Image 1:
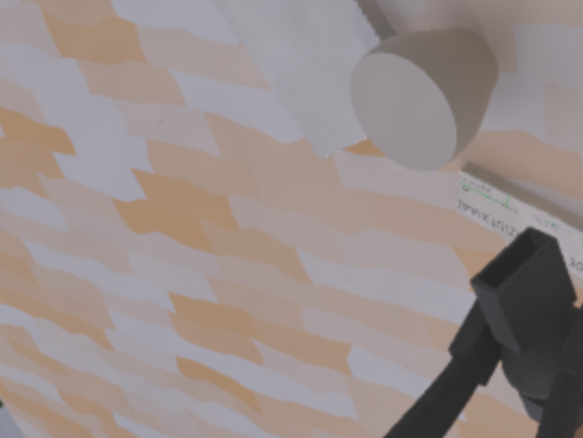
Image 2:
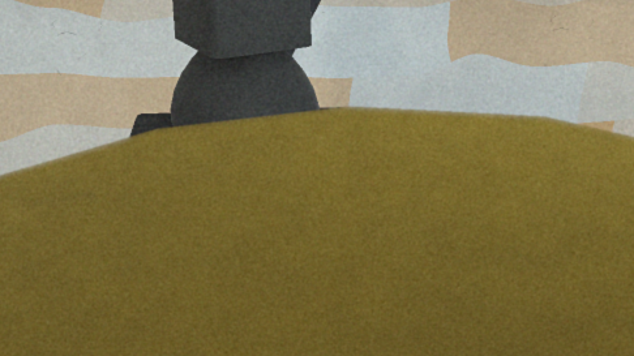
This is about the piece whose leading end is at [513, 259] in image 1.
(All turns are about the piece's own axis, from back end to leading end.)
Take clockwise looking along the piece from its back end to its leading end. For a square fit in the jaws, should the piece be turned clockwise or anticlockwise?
Clockwise
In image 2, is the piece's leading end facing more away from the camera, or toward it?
Away
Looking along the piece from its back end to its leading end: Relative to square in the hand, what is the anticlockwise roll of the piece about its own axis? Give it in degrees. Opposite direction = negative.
19.9
